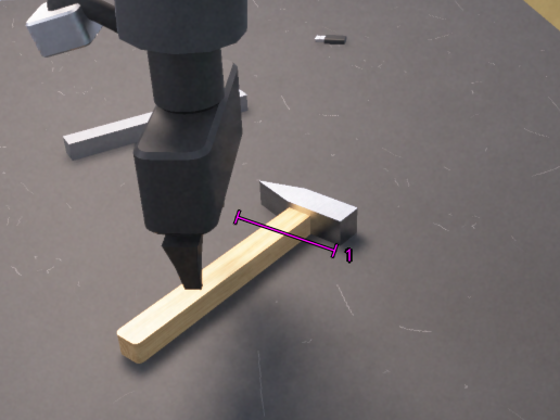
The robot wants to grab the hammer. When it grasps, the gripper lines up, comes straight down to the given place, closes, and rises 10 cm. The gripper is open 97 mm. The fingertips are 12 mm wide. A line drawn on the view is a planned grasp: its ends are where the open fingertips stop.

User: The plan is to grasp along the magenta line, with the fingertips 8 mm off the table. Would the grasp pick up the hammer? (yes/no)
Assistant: yes
